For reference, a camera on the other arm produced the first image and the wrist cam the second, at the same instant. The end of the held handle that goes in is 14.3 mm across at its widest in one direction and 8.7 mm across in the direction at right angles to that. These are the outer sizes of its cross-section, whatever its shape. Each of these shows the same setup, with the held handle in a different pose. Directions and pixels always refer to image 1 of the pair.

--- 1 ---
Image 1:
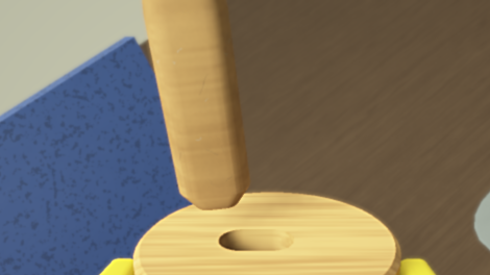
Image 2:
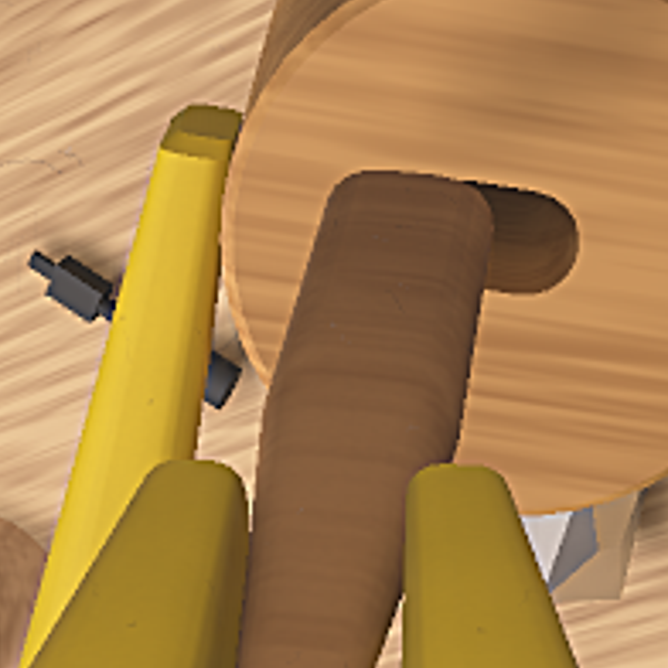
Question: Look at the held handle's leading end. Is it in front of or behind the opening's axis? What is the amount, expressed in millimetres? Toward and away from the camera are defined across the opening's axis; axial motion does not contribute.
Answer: 5.0 mm behind

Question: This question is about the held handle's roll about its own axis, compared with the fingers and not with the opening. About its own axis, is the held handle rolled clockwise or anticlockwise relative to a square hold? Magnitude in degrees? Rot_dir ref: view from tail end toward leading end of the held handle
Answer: 3° clockwise

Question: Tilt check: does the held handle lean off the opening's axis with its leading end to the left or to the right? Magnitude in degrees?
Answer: 5° right

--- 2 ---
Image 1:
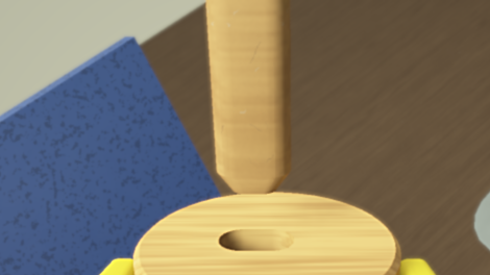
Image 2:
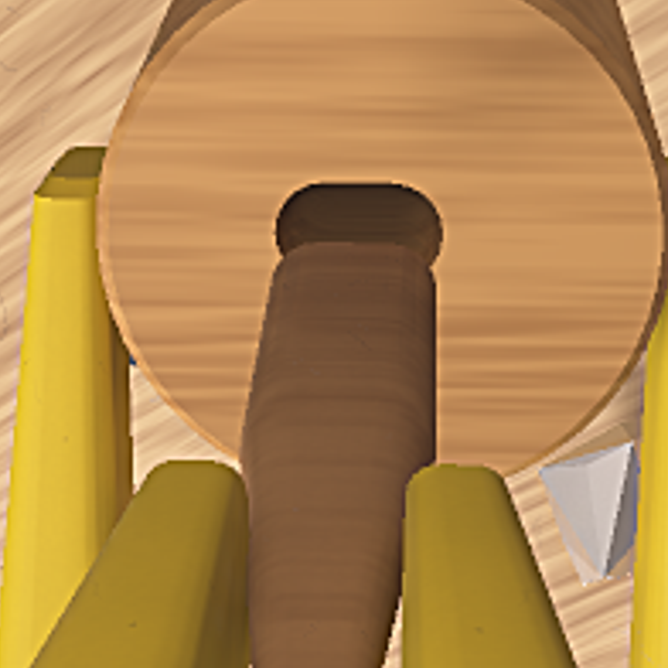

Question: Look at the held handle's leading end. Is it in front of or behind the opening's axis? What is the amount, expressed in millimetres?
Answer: 0.0 mm

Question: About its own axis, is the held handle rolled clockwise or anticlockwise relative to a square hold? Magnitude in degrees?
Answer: 0°

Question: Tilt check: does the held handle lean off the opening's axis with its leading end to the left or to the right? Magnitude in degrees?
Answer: 0°

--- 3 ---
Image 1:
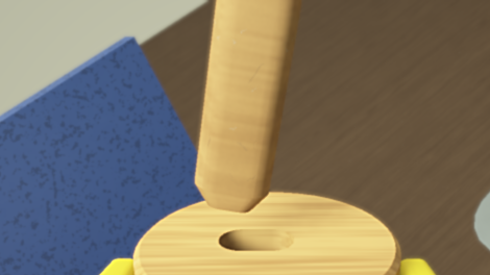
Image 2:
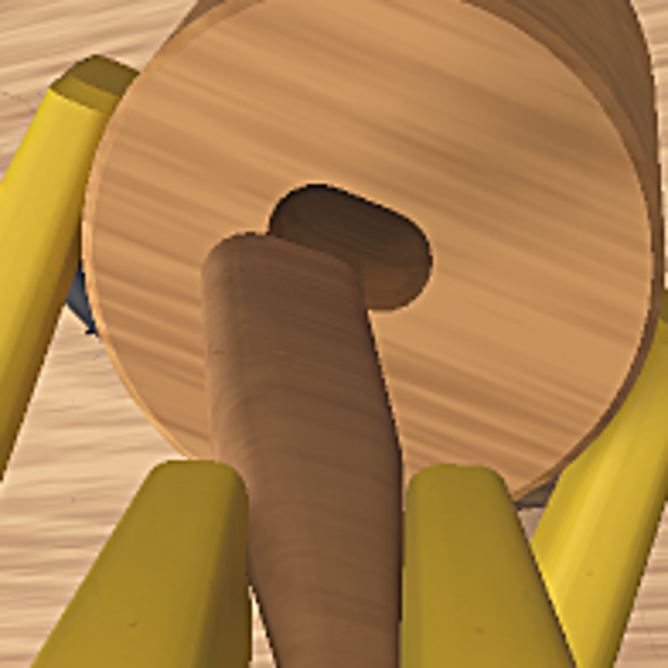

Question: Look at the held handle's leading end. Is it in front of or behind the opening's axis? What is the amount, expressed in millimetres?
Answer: 1.4 mm in front

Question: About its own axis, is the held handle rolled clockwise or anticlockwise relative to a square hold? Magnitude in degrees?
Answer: 20° clockwise

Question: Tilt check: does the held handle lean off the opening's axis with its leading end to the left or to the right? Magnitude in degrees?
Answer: 11° left
